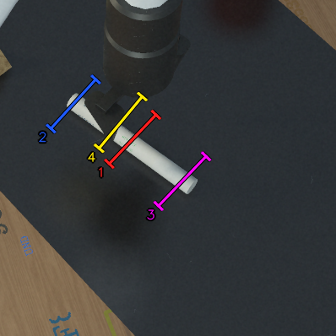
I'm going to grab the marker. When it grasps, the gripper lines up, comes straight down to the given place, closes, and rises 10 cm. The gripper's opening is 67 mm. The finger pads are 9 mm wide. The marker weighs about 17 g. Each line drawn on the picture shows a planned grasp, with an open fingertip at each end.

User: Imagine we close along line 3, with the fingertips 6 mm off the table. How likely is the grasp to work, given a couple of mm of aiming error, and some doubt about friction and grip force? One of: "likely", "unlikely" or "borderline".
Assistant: likely
